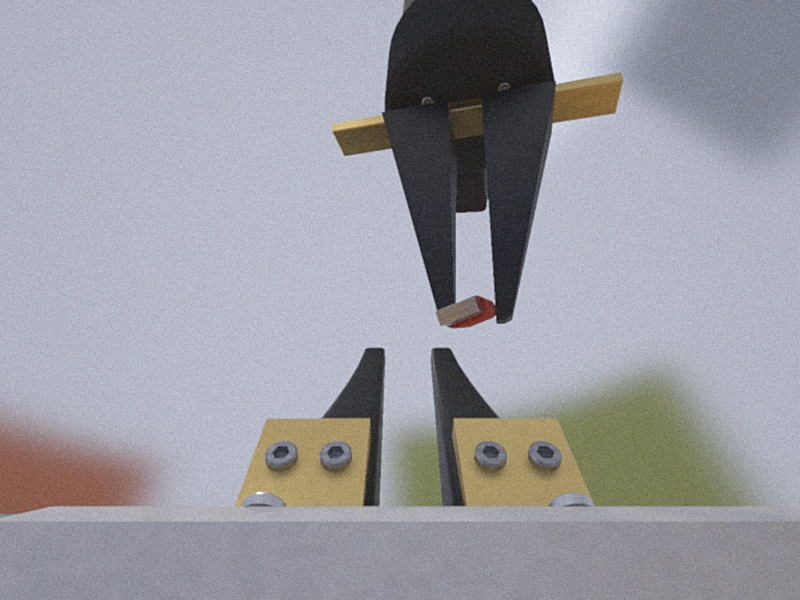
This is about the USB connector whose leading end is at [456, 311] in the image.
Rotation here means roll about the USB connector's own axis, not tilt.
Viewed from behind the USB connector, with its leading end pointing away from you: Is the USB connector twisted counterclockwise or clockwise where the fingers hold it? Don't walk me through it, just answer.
clockwise

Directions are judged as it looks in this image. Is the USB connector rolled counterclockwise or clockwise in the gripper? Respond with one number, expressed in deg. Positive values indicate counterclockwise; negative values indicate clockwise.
+18

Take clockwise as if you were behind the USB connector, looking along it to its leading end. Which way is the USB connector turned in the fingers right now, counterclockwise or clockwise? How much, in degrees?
clockwise, 18°
